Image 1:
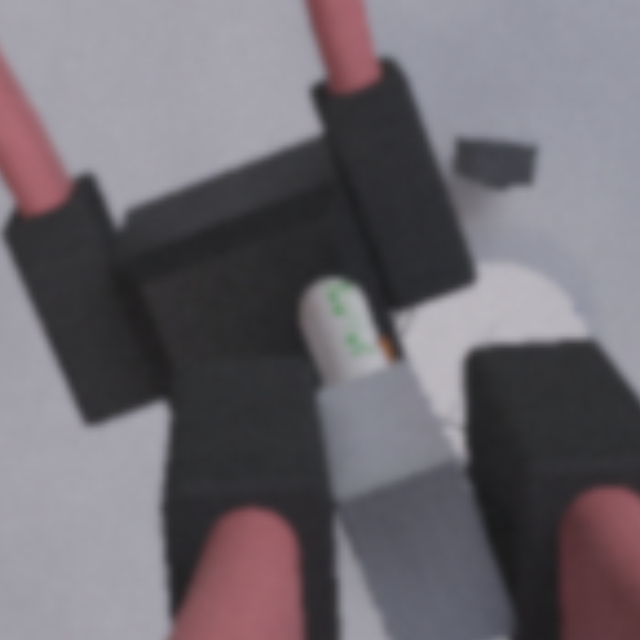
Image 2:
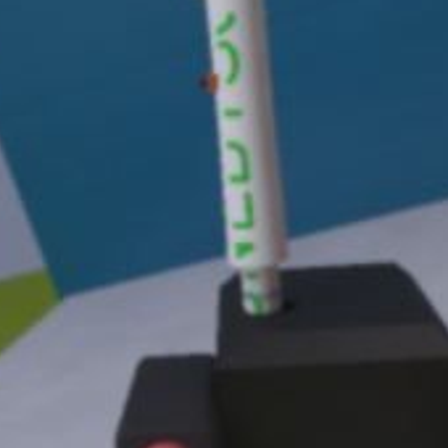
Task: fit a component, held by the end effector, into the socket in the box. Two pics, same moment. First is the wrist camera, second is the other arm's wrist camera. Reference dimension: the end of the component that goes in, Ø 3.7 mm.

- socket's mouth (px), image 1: (317, 314)
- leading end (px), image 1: (328, 300)
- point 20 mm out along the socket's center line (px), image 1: (331, 381)
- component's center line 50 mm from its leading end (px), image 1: (400, 491)
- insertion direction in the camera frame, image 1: [0.04, -0.23, 0.97]
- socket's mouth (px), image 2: (276, 306)
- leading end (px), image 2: (263, 307)
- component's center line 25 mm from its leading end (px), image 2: (239, 46)
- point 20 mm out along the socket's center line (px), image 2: (266, 101)
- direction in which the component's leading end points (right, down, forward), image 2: [0.11, 0.94, 0.32]
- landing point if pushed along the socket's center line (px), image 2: (263, 310)
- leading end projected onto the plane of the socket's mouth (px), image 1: (327, 299)
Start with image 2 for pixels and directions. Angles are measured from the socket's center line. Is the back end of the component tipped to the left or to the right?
left
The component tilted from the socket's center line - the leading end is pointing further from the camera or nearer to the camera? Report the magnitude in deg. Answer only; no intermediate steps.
further, 1°
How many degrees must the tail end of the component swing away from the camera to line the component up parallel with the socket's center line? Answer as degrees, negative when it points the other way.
1
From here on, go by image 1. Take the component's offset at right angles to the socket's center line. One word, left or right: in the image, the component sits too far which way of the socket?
right
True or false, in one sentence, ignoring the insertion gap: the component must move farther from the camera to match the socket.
True, it must move farther from the camera.
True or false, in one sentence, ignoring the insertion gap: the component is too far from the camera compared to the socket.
False, it is not too far from the camera.
